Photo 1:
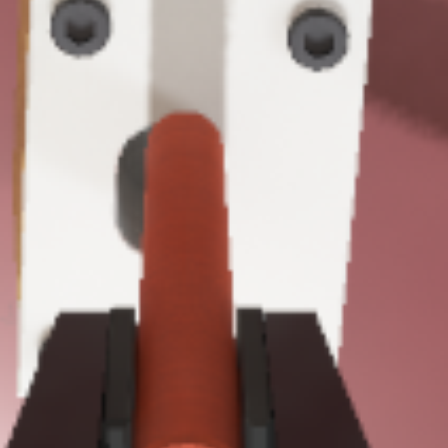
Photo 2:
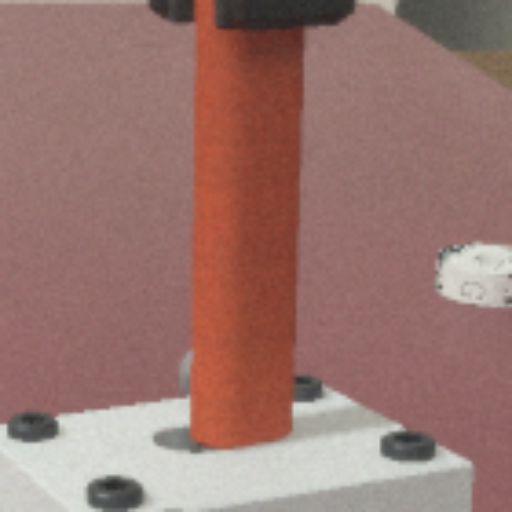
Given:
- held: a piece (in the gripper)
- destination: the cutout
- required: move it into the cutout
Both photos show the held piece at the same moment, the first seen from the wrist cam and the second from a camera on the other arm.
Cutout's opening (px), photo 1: x=162, y=192
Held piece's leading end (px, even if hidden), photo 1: x=185, y=168
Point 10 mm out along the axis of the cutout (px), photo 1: x=161, y=226
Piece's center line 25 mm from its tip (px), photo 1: x=186, y=257
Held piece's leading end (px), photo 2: x=241, y=436
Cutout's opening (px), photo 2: x=211, y=435
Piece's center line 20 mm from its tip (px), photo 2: x=244, y=282
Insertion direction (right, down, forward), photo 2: [0.03, 0.96, 0.27]
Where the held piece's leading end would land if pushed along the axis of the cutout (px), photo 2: x=241, y=437
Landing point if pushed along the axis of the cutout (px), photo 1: x=185, y=168
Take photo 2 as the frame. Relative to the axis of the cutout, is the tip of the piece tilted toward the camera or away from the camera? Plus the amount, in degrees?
0.0 deg
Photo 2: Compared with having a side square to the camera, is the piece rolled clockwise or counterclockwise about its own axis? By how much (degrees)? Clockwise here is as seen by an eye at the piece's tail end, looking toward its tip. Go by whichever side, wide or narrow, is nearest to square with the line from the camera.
33.3 deg counterclockwise
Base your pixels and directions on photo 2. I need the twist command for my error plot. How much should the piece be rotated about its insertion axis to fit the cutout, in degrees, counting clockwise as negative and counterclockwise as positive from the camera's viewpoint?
-3.9°
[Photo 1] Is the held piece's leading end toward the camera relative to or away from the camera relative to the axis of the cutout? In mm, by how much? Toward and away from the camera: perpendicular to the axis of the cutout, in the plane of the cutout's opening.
2.8 mm toward
